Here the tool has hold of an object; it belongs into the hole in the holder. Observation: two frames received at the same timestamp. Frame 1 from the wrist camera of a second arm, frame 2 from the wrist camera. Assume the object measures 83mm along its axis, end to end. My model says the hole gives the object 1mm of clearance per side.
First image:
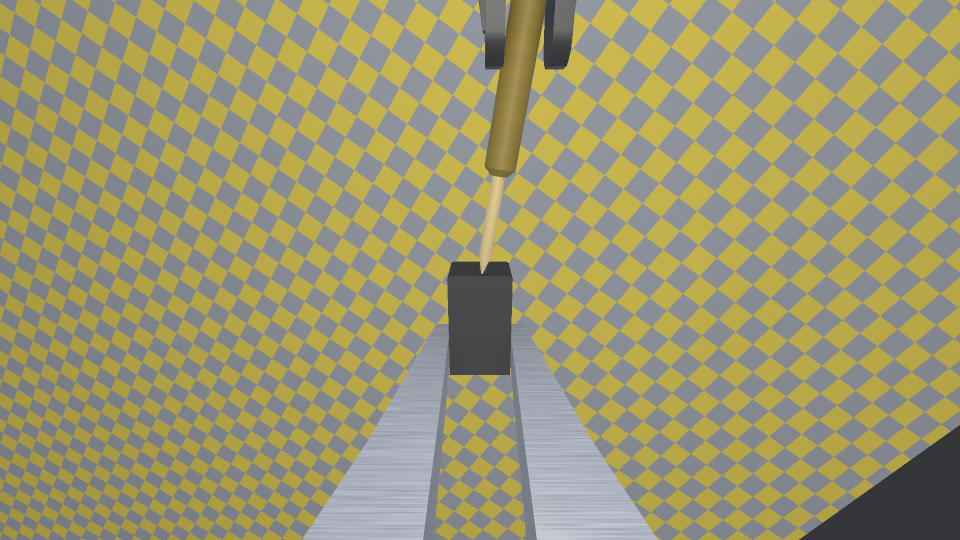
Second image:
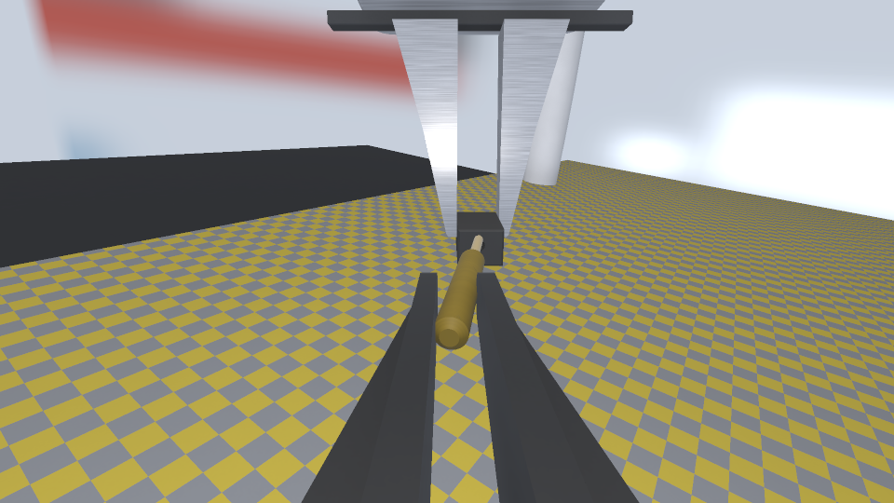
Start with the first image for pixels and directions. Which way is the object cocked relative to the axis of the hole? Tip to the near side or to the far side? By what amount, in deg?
0°
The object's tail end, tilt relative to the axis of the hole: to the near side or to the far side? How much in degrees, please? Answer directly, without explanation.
0°
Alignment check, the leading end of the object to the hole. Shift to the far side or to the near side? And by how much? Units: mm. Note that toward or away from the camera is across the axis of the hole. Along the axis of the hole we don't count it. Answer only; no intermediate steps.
far side, 4.3 mm
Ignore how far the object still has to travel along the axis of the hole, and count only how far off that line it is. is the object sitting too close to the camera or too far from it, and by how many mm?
too close to the camera, 4.3 mm
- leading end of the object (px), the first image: (482, 273)
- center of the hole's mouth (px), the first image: (483, 269)
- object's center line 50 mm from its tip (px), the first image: (512, 94)
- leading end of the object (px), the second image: (479, 235)
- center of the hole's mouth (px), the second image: (478, 245)
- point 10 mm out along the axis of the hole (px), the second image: (480, 253)
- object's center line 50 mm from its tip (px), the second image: (465, 282)
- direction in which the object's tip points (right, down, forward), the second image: [0.16, -0.32, 0.93]
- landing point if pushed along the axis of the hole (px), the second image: (479, 235)
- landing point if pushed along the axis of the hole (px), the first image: (482, 274)
